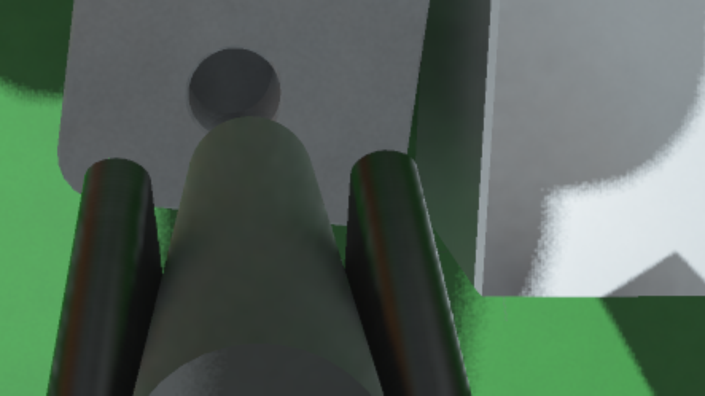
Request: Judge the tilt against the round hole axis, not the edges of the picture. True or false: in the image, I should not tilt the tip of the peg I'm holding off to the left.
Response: False

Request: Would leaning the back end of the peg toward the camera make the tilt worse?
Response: Yes

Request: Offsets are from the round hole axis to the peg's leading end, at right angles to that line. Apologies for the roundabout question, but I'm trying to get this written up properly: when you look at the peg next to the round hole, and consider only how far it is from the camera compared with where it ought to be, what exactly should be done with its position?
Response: Move it farther from the camera
